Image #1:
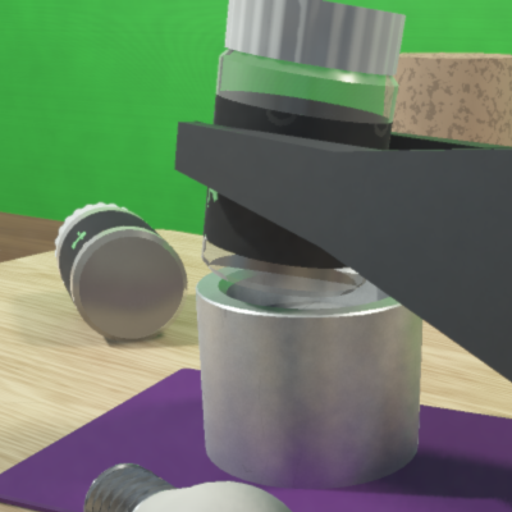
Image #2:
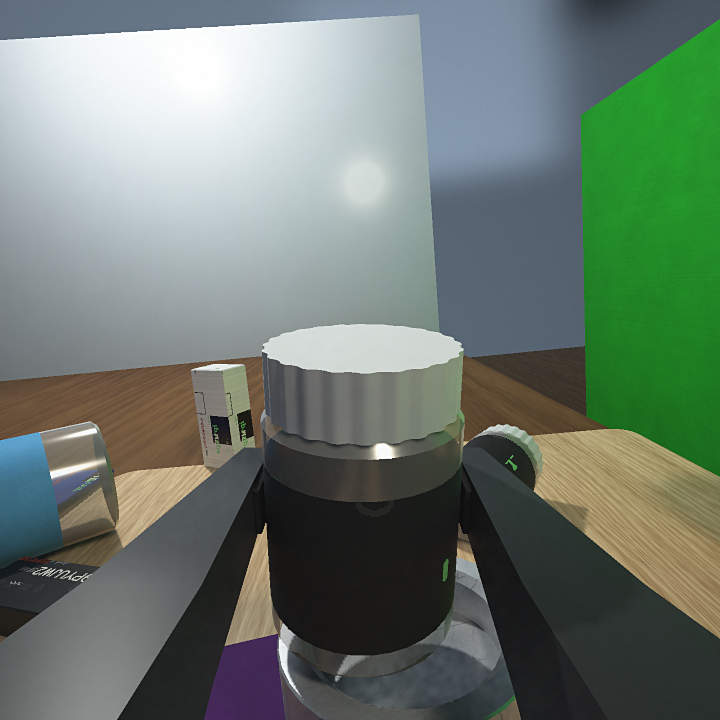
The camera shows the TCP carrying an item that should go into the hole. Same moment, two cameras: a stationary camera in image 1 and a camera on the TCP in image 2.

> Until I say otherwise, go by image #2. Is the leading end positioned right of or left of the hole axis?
left
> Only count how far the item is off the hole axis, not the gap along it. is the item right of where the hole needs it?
no
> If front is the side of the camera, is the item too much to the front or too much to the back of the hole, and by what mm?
Too much to the back, 1.2 mm.
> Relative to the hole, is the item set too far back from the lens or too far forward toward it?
Too far back from the lens, 1.2 mm.
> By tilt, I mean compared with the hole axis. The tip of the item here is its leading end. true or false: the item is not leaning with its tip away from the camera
false
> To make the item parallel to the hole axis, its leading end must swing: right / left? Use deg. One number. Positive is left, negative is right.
-5
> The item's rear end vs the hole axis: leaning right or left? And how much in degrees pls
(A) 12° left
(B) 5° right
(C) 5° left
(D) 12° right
B
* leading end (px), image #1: (283, 274)
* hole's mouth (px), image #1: (310, 283)
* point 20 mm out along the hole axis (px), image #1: (309, 200)
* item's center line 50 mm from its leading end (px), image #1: (312, 50)
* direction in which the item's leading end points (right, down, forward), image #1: [-0.15, 0.90, 0.42]
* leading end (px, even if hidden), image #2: (362, 604)
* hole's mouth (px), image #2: (404, 620)
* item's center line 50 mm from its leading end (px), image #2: (362, 393)
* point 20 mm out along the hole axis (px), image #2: (397, 536)
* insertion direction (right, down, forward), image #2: [0.09, 0.98, 0.15]
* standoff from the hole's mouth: 3.8 mm
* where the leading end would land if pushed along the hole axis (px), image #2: (364, 620)
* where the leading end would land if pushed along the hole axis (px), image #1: (284, 290)
